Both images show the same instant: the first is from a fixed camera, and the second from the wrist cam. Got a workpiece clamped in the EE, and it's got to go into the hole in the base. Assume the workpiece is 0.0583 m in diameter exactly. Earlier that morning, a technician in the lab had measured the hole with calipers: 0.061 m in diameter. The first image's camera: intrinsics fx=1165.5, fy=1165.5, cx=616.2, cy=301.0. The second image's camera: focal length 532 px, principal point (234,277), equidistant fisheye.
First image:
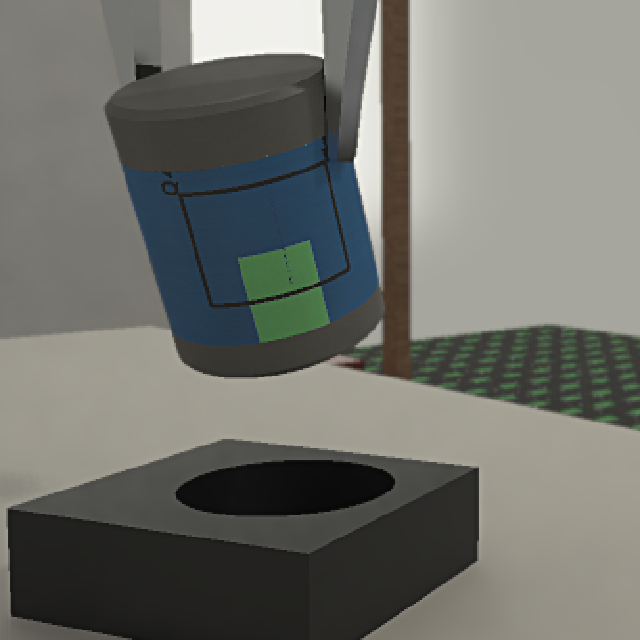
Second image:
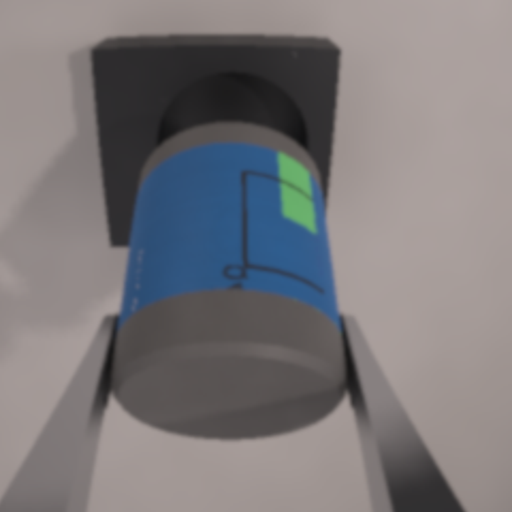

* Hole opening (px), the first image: (287,485)
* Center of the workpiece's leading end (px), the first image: (284,331)
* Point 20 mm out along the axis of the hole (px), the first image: (286,417)
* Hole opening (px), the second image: (232,145)
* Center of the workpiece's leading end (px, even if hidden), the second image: (230,189)
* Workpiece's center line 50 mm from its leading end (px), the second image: (229,322)
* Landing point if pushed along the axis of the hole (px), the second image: (230,143)
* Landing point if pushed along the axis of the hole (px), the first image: (287,484)
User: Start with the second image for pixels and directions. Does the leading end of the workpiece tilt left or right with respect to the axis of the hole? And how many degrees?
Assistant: 0°
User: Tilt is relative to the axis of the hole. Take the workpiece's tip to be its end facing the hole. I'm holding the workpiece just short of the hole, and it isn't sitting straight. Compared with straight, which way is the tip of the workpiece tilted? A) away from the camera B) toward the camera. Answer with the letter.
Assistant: B
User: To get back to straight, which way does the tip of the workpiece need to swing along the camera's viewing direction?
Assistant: Away from the camera
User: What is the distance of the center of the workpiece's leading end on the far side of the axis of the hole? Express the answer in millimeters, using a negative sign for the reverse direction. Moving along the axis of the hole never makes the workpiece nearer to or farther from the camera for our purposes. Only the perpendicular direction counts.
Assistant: -1.1
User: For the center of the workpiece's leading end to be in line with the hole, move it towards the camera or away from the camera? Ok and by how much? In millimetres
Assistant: Away, 1.1 mm
